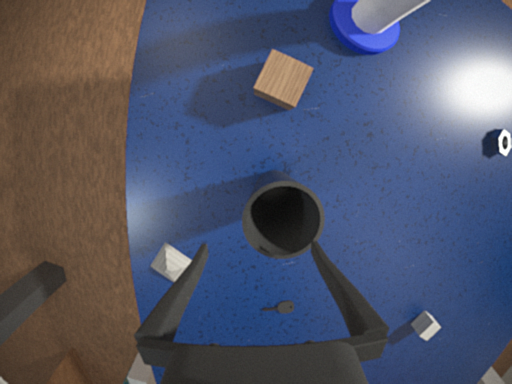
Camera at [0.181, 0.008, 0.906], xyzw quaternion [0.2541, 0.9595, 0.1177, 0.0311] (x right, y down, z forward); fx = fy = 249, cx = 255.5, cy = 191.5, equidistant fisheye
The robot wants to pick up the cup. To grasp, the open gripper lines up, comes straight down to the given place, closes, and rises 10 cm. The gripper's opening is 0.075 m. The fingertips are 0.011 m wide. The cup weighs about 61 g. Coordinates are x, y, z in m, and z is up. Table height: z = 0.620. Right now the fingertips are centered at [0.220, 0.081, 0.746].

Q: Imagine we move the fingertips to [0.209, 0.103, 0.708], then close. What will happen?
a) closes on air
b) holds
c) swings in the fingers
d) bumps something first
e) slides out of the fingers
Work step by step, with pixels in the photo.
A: Open fingertips: [239, 244] and [323, 241]
Their height above the table: 0.088 m
Way in: clear.
The fingers overlap it by 0.023 m from their tips.
They meet a corner or a slope.
That's too steep for friction to hold.
Answer: e

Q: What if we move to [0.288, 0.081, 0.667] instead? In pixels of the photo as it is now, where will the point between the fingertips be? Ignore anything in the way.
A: [203, 242]

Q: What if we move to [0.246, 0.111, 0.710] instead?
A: [250, 269]

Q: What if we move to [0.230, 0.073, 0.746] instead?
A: [242, 247]

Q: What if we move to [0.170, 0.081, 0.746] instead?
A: [321, 216]

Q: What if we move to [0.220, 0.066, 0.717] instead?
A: [250, 219]

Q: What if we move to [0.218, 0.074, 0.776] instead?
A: [257, 262]

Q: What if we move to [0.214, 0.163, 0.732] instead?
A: [309, 307]

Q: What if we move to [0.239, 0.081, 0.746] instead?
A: [236, 260]
